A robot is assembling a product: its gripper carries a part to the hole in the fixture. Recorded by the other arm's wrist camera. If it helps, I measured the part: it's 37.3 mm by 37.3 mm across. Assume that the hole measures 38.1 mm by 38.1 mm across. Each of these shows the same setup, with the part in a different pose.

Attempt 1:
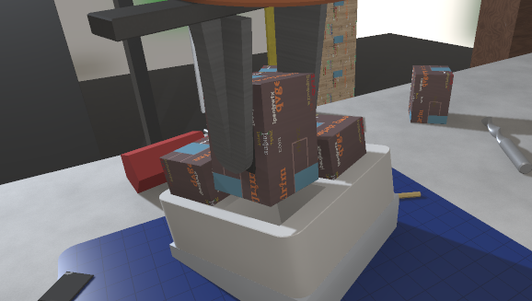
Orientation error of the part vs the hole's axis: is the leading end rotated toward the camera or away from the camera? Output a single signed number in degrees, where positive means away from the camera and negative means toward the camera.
-3

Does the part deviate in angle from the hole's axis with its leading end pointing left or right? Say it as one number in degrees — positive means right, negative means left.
-7
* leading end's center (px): (267, 184)

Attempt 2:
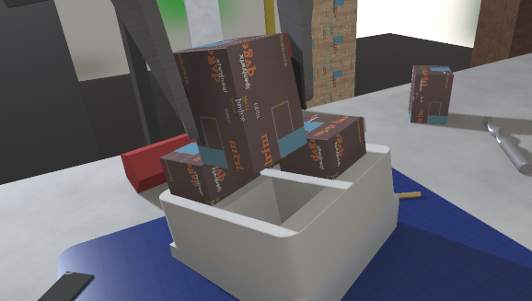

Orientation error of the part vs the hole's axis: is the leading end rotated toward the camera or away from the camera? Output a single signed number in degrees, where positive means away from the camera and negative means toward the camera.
0

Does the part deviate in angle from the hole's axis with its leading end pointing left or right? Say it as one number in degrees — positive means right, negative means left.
0
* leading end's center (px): (255, 153)

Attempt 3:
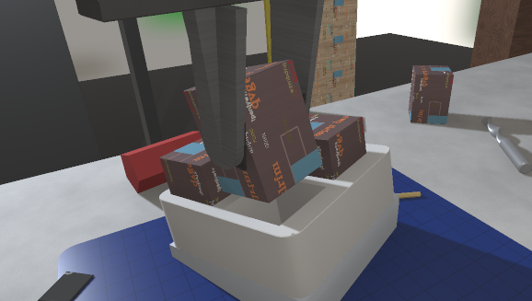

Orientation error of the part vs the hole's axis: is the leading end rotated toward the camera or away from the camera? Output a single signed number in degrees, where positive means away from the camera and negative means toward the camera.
-2

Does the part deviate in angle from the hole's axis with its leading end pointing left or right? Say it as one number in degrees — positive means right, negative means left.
+6
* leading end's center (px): (272, 178)
